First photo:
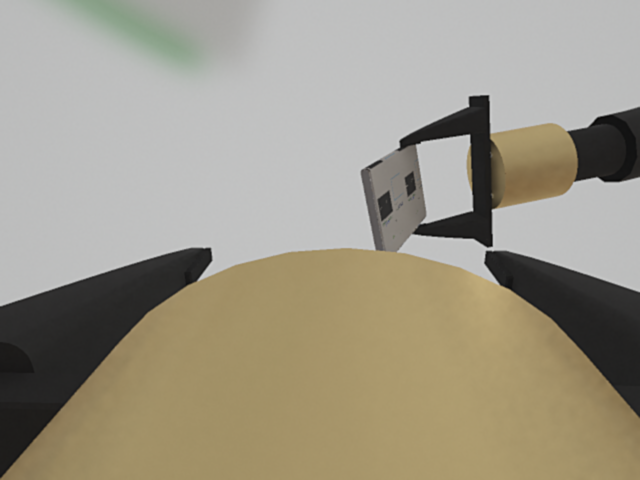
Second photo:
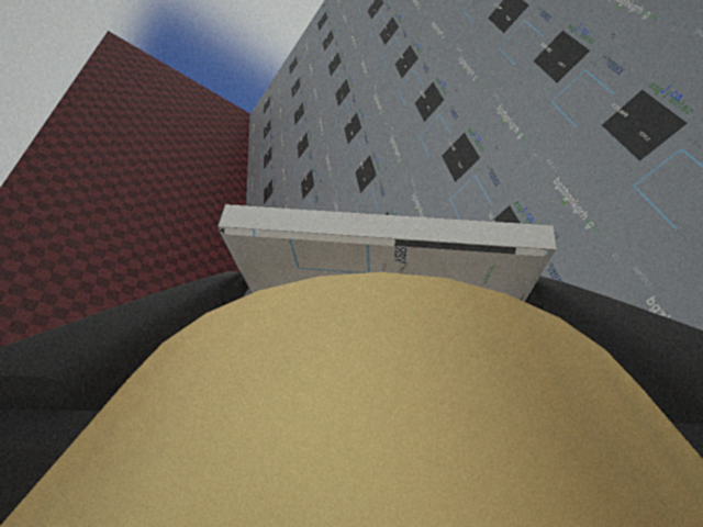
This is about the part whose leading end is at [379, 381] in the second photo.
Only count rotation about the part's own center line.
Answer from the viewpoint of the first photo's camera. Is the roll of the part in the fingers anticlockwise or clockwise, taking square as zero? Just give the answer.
anticlockwise

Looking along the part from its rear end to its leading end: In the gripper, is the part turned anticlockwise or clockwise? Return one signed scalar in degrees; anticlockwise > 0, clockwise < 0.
-4

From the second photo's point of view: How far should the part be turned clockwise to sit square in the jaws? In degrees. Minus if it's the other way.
-4

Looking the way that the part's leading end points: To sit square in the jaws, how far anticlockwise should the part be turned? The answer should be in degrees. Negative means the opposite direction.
4
